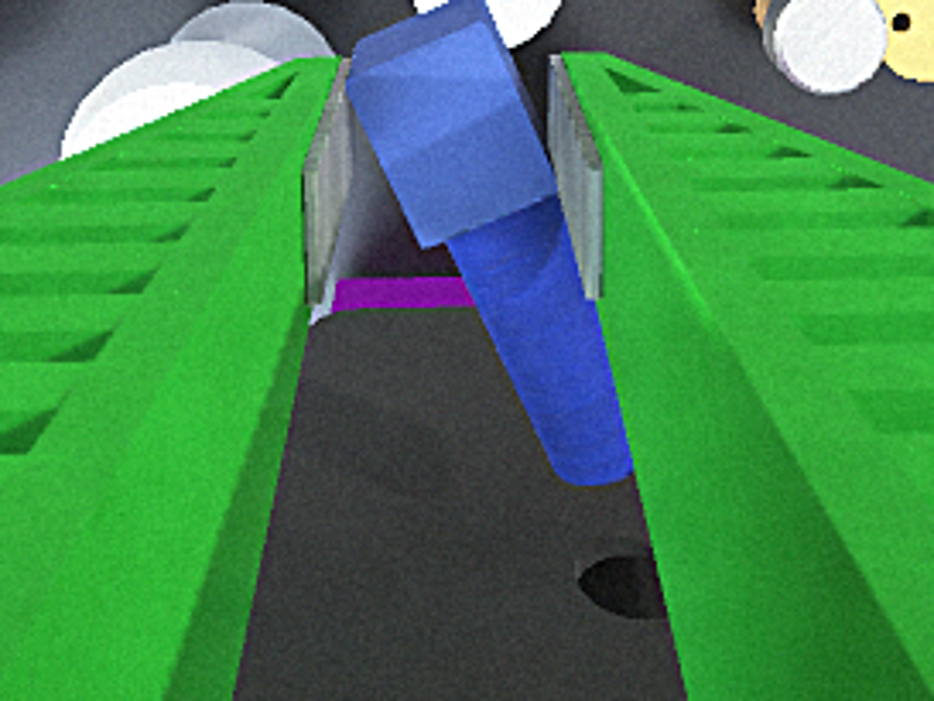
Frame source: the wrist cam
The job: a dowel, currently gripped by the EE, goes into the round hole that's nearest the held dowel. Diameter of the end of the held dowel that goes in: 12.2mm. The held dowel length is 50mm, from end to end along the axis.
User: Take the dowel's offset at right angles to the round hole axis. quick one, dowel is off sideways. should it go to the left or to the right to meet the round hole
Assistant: to the right
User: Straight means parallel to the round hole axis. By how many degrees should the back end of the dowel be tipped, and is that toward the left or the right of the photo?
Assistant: 23°, toward the right.
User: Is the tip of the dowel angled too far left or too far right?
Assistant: Too far right
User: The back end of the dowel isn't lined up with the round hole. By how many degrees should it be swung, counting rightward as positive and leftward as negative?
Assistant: +23°
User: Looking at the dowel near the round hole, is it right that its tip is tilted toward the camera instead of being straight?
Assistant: No
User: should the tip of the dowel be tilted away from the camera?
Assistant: no
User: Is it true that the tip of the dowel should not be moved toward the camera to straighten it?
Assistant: No
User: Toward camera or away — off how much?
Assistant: 1.6 mm away from the camera.
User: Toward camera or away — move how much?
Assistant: 1.6 mm toward the camera.
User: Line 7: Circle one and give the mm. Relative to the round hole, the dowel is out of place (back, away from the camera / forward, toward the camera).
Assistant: Back, away from the camera, 1.6 mm
